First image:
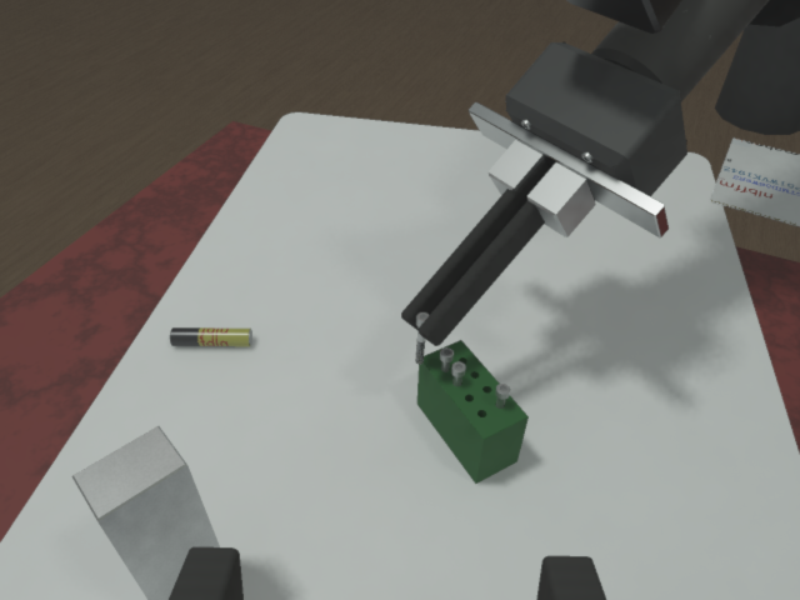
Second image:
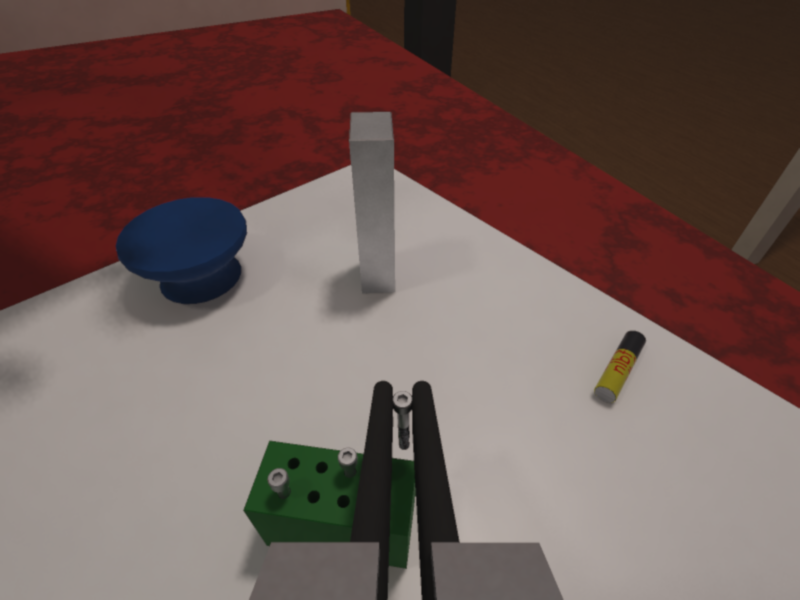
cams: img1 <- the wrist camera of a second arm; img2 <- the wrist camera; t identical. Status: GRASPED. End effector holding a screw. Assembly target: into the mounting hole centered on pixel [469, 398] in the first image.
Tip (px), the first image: (419, 361)
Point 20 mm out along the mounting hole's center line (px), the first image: (473, 369)
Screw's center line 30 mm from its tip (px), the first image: (423, 317)
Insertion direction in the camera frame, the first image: [-0.01, 0.72, 0.69]
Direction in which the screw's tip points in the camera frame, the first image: [-0.04, 0.72, 0.70]
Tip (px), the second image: (404, 445)
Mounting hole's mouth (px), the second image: (321, 467)
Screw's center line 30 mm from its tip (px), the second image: (402, 399)
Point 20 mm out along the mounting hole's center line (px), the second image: (313, 439)
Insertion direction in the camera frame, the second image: [0.00, 0.70, 0.71]
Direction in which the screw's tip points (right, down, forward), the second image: [0.02, 0.69, 0.73]
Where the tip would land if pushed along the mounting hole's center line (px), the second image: (404, 450)
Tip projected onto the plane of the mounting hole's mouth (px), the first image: (418, 366)
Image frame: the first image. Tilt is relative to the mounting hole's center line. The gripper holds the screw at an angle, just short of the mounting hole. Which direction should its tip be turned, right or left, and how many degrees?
Right, 1.7 degrees
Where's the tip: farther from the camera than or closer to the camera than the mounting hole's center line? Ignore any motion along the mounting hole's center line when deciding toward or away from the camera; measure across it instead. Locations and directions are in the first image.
Farther
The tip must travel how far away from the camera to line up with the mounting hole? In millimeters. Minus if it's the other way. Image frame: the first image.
-15.5
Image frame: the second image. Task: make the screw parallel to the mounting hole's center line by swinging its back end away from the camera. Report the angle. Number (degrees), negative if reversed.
0.7
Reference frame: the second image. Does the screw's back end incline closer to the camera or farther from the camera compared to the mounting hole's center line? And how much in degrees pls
Closer, 0.7°
